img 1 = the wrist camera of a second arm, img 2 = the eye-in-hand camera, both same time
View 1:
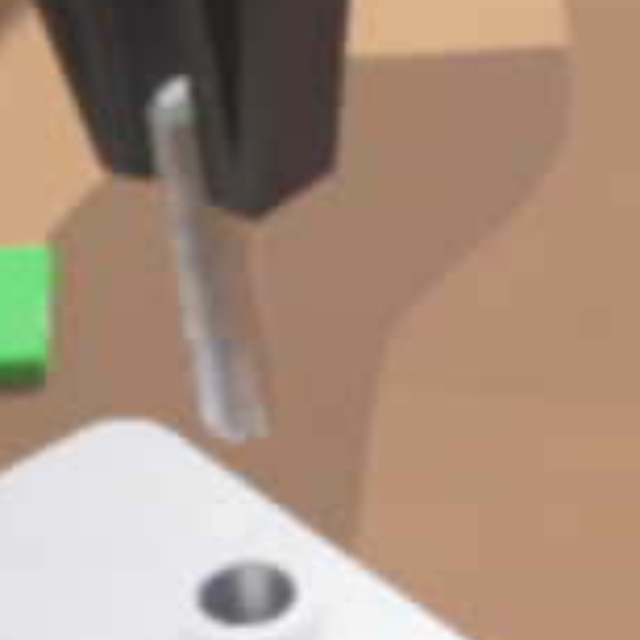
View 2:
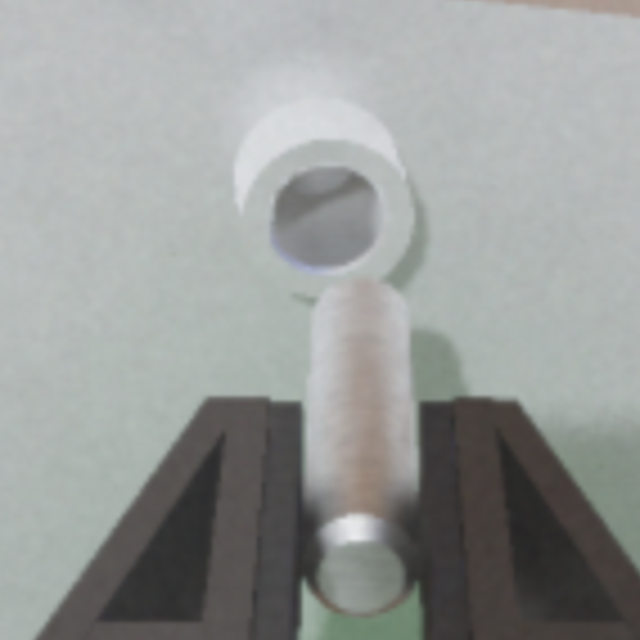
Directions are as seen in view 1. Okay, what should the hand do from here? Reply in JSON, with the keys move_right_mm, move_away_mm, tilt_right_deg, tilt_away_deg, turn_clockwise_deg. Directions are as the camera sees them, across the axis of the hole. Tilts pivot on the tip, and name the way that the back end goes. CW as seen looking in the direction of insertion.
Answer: {"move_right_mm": -1.2, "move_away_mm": -0.4, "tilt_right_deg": 5, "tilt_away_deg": -4, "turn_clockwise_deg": 0}
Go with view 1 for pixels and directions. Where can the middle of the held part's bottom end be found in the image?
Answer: (244, 423)
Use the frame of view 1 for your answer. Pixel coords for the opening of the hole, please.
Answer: (246, 593)
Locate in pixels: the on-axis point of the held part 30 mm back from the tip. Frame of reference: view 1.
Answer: (194, 145)
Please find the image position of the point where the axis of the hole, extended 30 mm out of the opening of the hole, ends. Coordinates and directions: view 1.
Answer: (225, 345)
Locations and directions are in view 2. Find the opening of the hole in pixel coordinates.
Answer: (328, 219)
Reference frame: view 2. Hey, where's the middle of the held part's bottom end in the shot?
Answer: (361, 315)
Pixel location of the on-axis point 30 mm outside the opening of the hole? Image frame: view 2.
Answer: (368, 387)
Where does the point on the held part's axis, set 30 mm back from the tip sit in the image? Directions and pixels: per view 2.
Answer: (361, 528)
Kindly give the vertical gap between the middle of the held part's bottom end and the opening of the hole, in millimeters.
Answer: 21 mm
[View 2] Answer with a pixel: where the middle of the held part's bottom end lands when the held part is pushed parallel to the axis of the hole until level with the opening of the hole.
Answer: (334, 207)
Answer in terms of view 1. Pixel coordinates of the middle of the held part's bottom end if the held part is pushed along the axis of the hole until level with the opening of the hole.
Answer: (258, 589)
